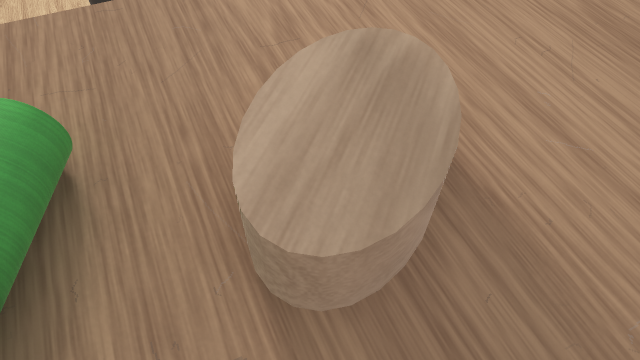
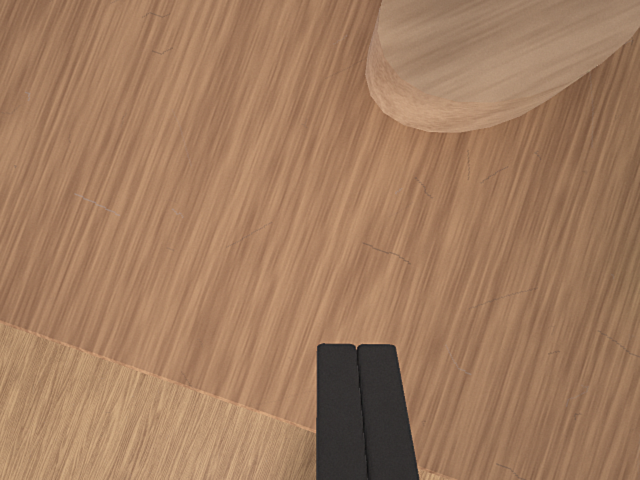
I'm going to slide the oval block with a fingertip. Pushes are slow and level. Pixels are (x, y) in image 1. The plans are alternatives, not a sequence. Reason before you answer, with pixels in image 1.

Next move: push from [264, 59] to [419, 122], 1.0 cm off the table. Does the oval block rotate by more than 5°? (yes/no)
Center of mass: [349, 153]
Looking along the push, its line passes 4.5 cm left of the center of mass.
Pushing on the left turns it clockwise.
Answer: yes

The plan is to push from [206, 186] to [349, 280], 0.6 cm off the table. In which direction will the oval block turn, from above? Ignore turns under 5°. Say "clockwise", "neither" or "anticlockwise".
Center of mass: [349, 153]
Looking along the push, its line passes 4.2 cm right of the center of mass.
Pushing on the right turns it counterclockwise.
Answer: anticlockwise
